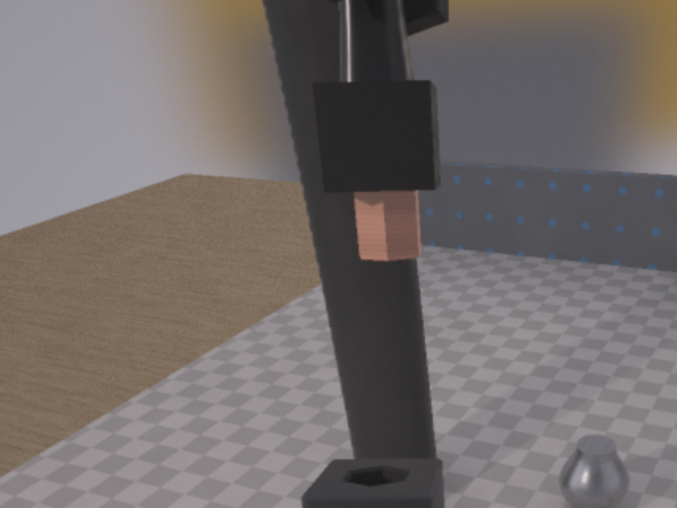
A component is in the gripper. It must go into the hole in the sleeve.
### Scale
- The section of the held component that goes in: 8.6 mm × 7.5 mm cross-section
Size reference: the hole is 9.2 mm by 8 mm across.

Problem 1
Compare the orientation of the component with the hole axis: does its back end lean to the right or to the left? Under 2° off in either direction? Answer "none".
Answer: none
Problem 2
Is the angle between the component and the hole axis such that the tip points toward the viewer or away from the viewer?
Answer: Away
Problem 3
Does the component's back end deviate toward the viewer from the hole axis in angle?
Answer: Yes
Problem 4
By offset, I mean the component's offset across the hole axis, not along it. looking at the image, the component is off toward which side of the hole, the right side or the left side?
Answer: the right side
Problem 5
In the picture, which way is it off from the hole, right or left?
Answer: right
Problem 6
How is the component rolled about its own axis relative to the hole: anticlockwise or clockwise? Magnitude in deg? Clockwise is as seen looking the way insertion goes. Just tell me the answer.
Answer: Anticlockwise, 2.0°
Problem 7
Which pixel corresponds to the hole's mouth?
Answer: (376,475)
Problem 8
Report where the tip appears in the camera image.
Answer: (391,256)
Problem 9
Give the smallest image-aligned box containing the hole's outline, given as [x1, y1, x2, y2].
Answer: [346, 466, 406, 484]
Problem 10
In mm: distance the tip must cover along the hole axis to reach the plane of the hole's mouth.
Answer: 29.0 mm
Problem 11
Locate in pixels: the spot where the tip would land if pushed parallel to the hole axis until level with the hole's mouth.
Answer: (403,471)
